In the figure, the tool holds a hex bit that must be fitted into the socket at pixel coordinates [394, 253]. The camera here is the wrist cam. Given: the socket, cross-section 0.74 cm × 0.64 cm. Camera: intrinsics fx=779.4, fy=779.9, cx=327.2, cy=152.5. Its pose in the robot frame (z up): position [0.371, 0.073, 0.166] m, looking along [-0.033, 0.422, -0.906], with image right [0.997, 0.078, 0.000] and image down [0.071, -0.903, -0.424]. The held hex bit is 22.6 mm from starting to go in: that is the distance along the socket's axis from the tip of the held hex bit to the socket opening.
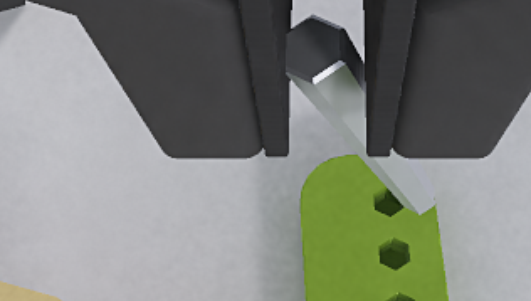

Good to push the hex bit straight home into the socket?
Not yet. Swing the hex bit's upper end 9 degrees right and 16 degrees away from the camera, pivoting on its bottom. Turn it 4 degrees counterclockwise, as seen from its upper end. Move the hex bit 1.9 mm left and 4.2 mm towards the camera. Then guide it straight in.
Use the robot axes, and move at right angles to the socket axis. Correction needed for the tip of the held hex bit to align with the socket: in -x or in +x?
-x
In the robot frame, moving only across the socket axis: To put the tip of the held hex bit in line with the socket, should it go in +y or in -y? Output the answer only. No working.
-y
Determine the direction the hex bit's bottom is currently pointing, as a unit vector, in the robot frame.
[0.21, 0.23, -0.95]
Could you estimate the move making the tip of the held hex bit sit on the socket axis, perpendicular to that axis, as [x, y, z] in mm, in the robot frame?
[-2.7, -3.7, 0.0]
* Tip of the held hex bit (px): [419, 197]
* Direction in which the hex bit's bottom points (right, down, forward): [0.23, 0.21, 0.95]
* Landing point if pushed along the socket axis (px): [408, 237]
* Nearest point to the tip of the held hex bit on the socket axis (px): [403, 215]
